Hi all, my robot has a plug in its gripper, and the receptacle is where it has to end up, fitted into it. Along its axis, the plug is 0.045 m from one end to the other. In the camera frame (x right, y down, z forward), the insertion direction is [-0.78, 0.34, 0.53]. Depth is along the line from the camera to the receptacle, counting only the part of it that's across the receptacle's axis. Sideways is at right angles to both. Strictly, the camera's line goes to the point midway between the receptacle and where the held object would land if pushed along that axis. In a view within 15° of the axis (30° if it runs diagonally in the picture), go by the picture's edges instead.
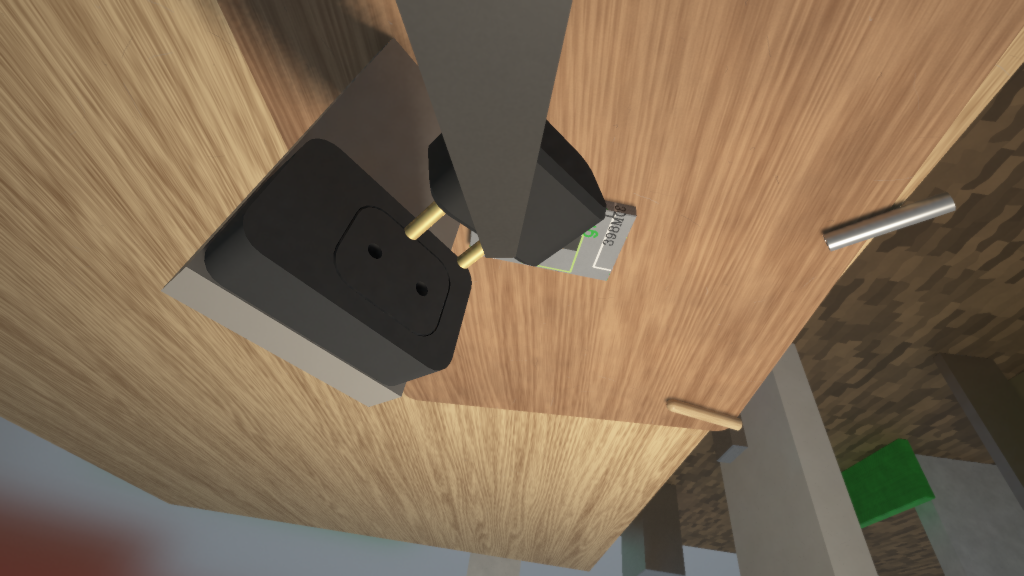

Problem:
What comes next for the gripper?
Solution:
Swing the plug's tail end 9 deg down in the image and 6 deg toward the camera, pivoting on its leading end. Roll it 13 deg clockwise, as seen from its tail end. Move the plug 0.9 mm toward the camera. Then push it straight in.
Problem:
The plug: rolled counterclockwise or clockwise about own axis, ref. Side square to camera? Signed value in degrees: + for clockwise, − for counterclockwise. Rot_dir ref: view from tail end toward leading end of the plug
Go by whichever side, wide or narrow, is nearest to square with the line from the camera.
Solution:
-34
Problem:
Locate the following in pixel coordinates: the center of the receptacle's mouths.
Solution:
(399, 270)
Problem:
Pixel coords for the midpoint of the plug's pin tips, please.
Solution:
(436, 249)
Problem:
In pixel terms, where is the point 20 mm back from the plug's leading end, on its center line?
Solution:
(485, 208)
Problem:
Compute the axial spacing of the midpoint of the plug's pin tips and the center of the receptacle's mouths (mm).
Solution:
16.1
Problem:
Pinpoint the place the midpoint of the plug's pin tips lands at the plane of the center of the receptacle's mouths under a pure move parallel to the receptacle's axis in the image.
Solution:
(400, 269)
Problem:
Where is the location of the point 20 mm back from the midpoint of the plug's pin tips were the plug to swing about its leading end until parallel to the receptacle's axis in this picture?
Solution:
(488, 220)
